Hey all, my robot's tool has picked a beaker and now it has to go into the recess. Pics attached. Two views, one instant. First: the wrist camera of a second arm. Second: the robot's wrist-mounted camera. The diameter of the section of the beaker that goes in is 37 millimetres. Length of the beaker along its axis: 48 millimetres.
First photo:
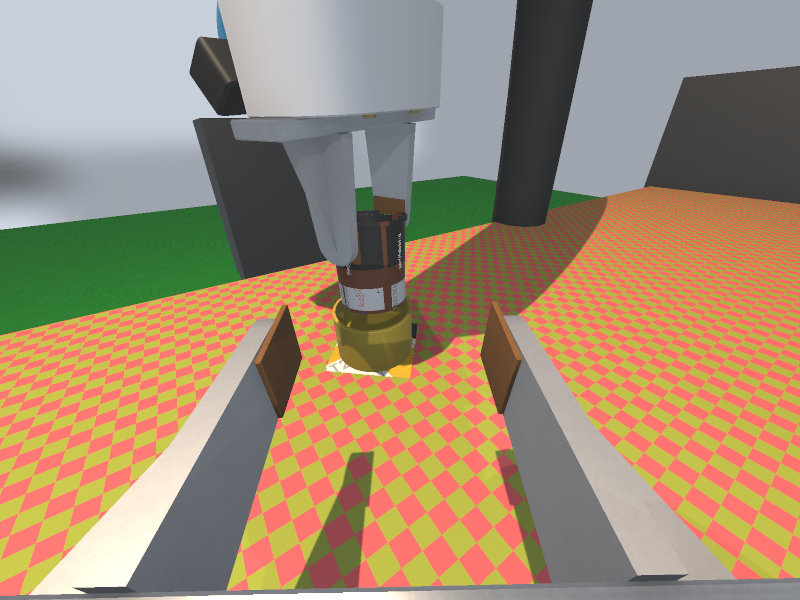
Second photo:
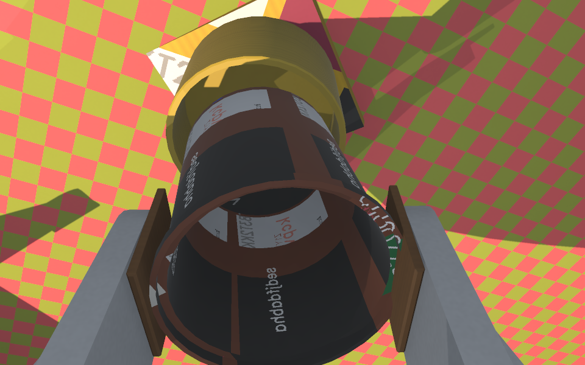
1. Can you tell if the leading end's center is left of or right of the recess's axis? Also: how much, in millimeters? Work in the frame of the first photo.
Right, 1.4 mm
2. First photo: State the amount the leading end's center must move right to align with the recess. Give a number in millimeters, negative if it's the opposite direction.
-1.4
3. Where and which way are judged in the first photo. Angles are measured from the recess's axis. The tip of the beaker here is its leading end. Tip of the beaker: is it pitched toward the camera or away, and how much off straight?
Toward, 9°
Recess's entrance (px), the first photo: (372, 307)
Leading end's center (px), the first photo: (373, 299)
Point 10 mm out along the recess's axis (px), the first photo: (370, 293)
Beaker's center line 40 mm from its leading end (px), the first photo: (368, 231)
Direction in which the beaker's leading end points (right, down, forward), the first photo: [0.04, 0.91, 0.41]
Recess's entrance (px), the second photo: (256, 143)
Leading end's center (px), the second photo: (260, 156)
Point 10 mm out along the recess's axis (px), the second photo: (254, 164)
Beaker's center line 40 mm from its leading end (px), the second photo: (277, 258)
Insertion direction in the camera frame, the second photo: [-0.02, -0.60, 0.80]
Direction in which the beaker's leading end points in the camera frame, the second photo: [-0.14, -0.51, 0.85]
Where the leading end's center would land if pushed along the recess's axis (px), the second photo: (260, 146)
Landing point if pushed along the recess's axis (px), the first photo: (374, 306)
